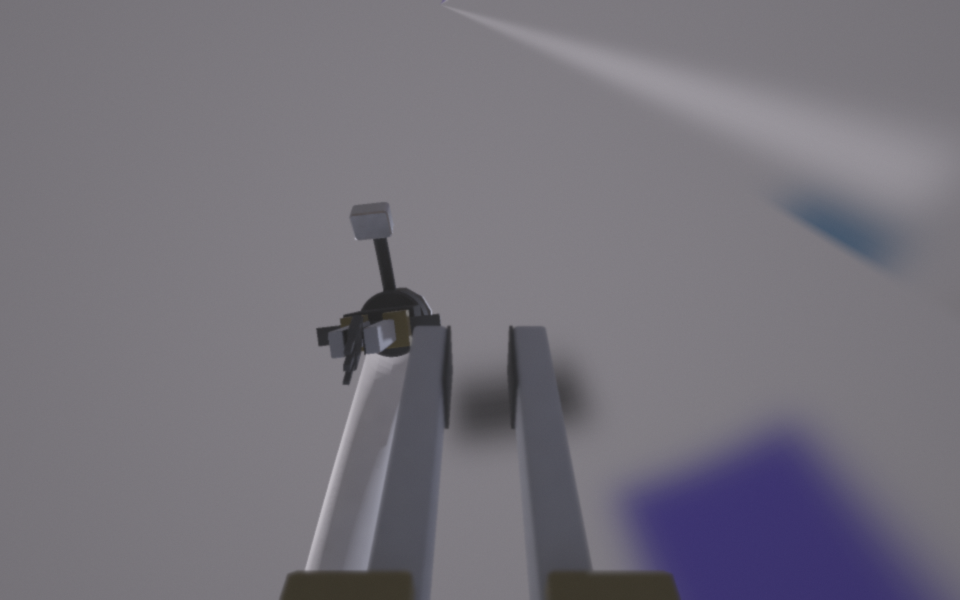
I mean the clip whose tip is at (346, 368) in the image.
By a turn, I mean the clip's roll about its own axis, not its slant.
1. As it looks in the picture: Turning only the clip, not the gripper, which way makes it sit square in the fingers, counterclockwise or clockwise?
Counterclockwise

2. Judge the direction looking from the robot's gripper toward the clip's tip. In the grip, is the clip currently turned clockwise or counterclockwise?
Counterclockwise

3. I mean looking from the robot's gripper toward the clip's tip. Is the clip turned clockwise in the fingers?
No
